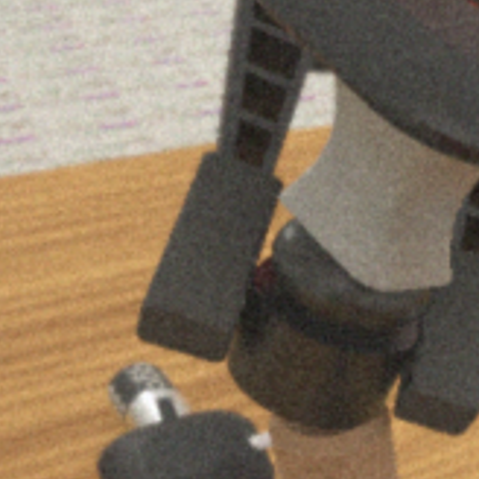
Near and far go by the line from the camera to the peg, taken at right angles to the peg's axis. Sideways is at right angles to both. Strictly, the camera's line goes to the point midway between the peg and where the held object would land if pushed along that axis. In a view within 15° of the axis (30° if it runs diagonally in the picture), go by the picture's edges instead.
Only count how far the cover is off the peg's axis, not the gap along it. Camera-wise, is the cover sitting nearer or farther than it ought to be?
farther
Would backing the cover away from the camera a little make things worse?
Yes
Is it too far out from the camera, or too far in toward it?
Too far out from the camera, 1.7 mm.
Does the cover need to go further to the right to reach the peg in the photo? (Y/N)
Y
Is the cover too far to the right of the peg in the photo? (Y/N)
N
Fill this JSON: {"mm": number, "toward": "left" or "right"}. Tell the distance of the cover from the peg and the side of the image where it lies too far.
{"mm": 1.7, "toward": "left"}
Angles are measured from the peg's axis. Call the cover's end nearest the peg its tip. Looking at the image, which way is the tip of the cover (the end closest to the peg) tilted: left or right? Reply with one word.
left
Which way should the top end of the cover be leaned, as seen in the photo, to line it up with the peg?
Left
